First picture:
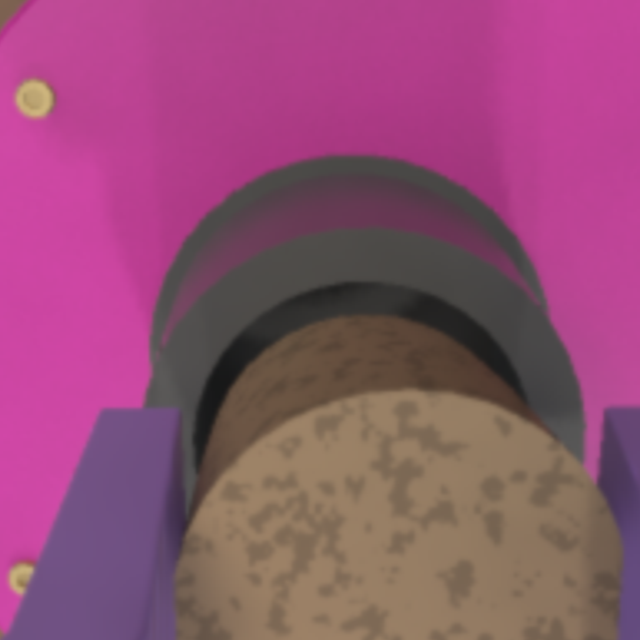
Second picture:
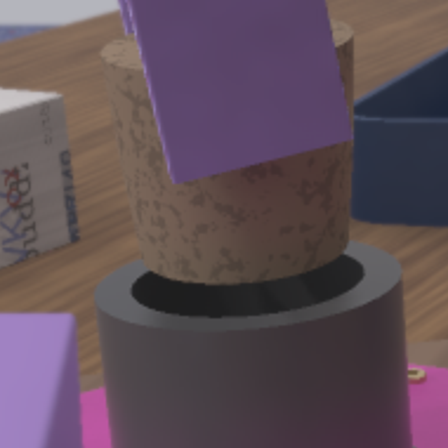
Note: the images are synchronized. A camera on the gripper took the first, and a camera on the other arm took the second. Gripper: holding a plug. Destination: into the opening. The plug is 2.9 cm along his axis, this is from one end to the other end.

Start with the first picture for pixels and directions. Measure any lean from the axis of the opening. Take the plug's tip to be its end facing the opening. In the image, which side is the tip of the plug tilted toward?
Left

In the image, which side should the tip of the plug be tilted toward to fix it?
Right

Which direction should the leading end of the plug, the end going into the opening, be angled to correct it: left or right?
right
